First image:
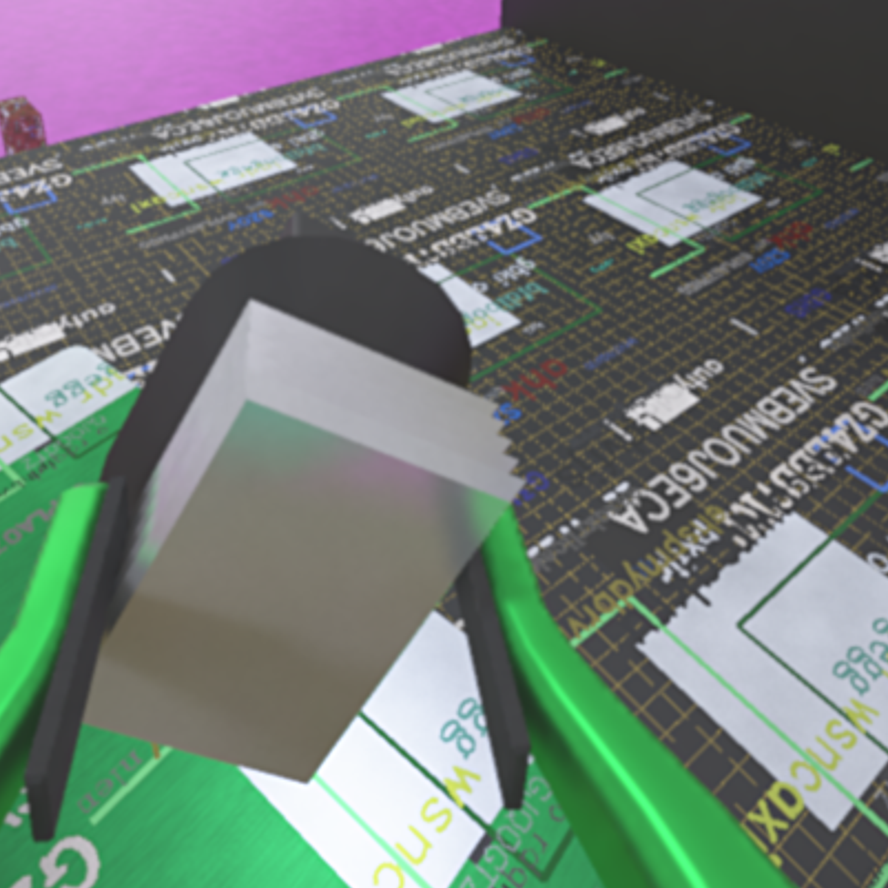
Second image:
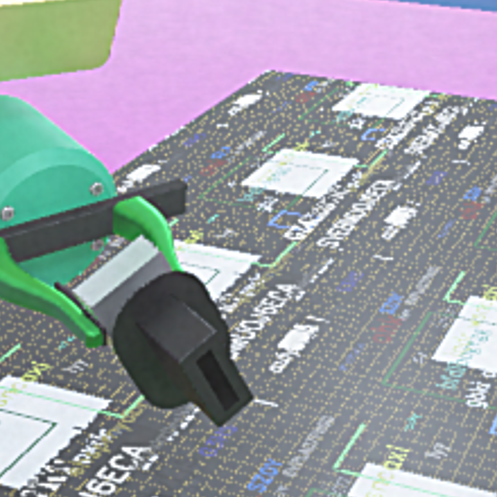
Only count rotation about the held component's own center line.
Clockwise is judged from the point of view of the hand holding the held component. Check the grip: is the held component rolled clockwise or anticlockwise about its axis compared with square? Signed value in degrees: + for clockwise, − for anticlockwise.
27
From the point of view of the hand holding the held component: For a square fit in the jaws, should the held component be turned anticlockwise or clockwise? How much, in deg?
27° anticlockwise
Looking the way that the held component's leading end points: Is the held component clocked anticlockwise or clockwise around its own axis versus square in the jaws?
clockwise
